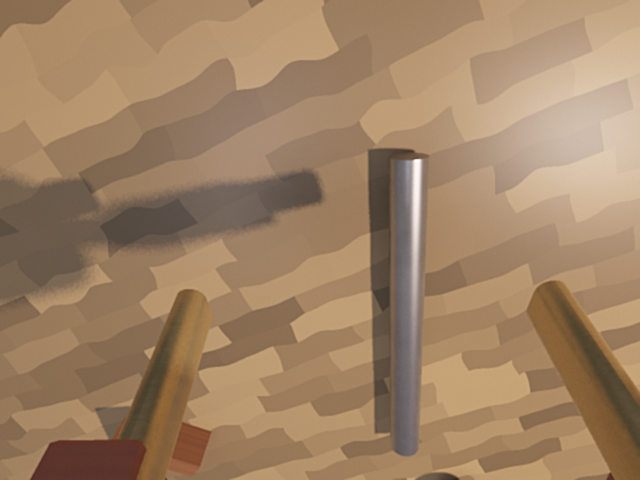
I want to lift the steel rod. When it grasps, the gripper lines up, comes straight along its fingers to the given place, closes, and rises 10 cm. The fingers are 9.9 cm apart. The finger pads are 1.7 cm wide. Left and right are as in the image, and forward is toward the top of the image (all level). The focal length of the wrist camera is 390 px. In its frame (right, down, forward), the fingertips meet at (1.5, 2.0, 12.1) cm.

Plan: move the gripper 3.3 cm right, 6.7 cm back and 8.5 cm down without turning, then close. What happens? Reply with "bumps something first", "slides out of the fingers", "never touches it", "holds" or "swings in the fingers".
holds

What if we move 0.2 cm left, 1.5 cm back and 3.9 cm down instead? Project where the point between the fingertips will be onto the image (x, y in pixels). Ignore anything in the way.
(352, 283)

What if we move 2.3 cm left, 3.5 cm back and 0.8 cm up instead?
(292, 409)
